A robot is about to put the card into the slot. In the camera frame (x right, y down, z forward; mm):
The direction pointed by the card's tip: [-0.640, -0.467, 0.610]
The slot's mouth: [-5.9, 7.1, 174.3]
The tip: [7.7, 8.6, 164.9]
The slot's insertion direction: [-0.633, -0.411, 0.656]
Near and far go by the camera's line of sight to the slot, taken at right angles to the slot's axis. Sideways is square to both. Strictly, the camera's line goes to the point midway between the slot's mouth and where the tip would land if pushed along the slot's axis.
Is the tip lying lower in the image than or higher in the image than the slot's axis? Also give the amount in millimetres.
higher, 6.2 mm
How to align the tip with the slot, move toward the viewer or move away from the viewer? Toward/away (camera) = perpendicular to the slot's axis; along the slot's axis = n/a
toward
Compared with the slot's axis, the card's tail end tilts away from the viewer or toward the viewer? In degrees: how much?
away, 3 degrees
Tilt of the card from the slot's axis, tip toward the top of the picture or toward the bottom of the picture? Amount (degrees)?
up, 2 degrees
